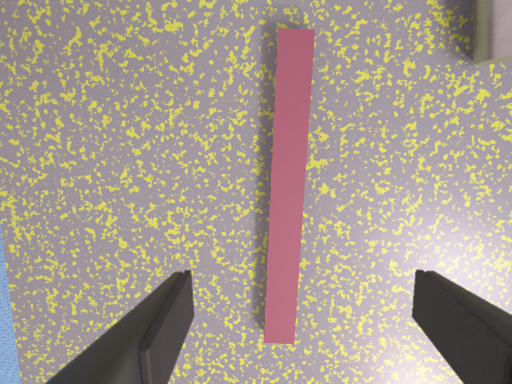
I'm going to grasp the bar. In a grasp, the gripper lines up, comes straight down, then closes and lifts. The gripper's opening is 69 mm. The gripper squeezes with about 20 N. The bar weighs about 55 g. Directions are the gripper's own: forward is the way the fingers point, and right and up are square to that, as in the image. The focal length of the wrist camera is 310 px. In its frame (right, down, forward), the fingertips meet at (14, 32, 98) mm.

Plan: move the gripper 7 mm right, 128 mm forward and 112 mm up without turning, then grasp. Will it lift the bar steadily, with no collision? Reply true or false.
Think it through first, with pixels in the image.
Open fingertips: (239, 35) and (346, 31)
Their height above the table: 3 mm
Way in: clear.
The fingers overlap it by 9 mm from their tips.
Width at the pads: 23 mm
Once gripped, the pads press on it head-on.
Weight: about 55 g
Center of mass: (286, 200), 108 mm horizontally from the middle of where it's gripped
The pads can hold that.
Answer: true

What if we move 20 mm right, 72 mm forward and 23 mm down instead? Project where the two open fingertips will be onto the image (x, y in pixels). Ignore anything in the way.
(260, 265) and (385, 265)

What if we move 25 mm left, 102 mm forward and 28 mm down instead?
(194, 252) and (299, 251)
